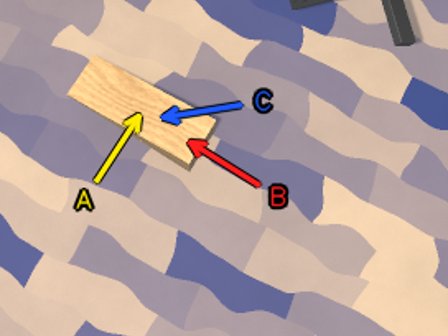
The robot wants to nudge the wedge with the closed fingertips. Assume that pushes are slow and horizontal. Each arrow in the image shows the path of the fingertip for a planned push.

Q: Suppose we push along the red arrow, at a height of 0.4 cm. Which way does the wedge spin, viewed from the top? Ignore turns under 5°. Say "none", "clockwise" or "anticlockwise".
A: none
